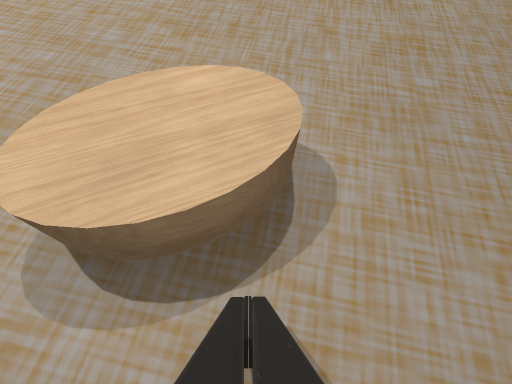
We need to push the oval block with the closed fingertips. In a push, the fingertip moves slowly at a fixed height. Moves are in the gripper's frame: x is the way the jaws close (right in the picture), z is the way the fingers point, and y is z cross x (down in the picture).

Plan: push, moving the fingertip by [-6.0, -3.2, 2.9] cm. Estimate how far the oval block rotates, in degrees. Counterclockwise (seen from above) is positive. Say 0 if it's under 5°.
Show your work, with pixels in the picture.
The push goes from [248, 308] to [122, 213].
In the picture, it goes mostly left.
The center of mass is at [172, 157]. Projected to the push's height, it's at [175, 163].
The push's line passes below the center of mass.
Pushing left, below the center of mass, turns it clockwise.
Answer: -22

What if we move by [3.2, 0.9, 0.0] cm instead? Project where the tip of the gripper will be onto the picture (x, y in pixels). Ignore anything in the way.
[326, 327]
